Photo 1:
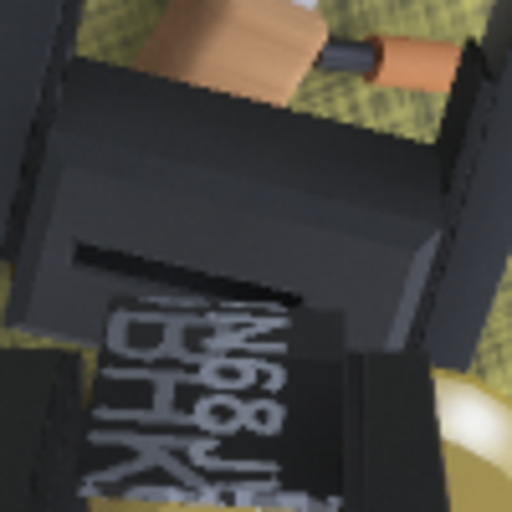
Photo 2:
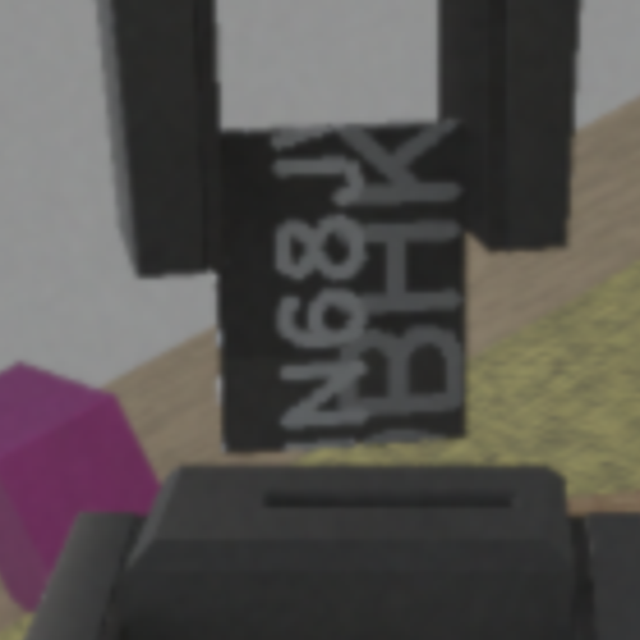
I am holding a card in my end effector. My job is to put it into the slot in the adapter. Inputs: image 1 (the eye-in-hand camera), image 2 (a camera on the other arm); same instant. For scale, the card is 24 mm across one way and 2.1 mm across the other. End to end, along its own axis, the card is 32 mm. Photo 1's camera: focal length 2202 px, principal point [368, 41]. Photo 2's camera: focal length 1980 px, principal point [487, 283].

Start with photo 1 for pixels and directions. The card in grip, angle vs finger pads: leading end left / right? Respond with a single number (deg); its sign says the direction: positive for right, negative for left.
0

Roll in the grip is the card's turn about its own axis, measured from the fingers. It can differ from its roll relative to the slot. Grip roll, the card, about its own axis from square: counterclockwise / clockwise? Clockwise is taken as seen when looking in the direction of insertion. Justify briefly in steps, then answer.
Across its leading end, its midline runs from [110, 302] to [344, 318]
Square in the fingers, that would run from [110, 309] to [344, 311]
So it's rolled about 4° clockwise
=> clockwise

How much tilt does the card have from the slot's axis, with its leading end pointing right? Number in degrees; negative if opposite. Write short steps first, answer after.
Leading end at [227, 310]
30 mm back along its center line: [208, 483]
If it were straight, that would be at [208, 483]
The difference has a component of 0.0 px left
At about 11.13 px/mm, that's 0.0 / 11.13 = 0.0 mm
Its rear end leans asin(0.0 / 30) = 0° that way
=> 0

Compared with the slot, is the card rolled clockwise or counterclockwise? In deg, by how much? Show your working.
Across its leading end, its midline runs from [110, 302] to [344, 318]
Matched to the slot, that would run from [113, 282] to [340, 337]
So it's rolled about 11° counterclockwise
=> counterclockwise, 11 deg

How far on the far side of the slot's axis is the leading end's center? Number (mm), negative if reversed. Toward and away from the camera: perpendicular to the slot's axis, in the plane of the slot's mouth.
-1.1

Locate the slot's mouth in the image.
[188, 281]

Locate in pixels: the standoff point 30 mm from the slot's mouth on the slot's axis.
[164, 445]

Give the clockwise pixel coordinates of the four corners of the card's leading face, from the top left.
[110, 293], [345, 309], [343, 327], [110, 310]

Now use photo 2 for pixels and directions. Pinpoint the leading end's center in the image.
[345, 444]

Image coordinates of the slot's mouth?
[390, 499]

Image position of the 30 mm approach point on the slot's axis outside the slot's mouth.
[386, 210]

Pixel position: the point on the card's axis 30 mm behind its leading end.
[339, 146]

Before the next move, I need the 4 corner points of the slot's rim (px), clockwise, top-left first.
[269, 494], [513, 494], [513, 504], [266, 504]

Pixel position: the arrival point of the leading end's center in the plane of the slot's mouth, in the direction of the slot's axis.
[346, 506]

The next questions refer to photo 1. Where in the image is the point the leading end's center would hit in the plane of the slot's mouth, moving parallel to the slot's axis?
[231, 277]

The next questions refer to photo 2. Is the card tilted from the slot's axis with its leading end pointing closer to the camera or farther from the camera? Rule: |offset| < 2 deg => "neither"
neither

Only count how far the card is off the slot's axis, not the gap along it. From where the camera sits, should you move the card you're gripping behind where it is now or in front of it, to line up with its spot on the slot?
Behind

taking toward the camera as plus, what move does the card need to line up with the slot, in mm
-1.4 mm
